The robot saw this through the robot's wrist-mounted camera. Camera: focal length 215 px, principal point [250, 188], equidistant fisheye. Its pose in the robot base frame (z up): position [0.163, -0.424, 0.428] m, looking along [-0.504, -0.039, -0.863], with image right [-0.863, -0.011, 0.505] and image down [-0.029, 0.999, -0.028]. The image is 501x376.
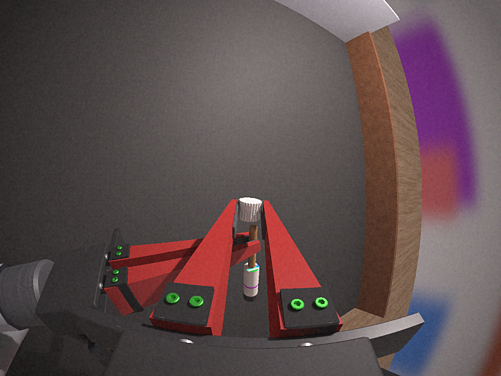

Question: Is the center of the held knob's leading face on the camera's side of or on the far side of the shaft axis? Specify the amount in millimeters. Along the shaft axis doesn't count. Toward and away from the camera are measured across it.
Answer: 0.1 mm to the camera's side
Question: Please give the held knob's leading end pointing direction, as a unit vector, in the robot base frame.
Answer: [-0.04, 0.97, -0.26]
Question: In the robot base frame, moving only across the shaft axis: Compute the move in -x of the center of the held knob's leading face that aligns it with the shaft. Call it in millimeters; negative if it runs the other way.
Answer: 3.4
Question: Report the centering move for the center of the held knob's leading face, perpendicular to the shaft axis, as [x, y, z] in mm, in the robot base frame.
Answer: [-3.4, 0.0, 1.9]
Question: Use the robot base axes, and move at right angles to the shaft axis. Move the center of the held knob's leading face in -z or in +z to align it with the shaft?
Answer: +z
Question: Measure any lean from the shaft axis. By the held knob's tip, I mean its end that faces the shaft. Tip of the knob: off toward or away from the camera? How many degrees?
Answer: Toward, 8.8°
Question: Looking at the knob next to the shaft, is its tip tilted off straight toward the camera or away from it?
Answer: Its tip is tilted off toward the camera.
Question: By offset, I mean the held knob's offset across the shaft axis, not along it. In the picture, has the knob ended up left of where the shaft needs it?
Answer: Yes
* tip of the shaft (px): [253, 226]
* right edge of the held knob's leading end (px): [258, 219]
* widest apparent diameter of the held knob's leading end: 20 px
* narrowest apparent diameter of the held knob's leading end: 7 px
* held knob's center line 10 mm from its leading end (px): [250, 205]
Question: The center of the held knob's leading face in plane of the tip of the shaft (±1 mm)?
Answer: no
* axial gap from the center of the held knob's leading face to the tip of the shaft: 7.3 mm
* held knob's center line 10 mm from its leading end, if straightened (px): [249, 206]
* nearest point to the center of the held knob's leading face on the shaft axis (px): [253, 218]
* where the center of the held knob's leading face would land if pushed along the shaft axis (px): [248, 226]
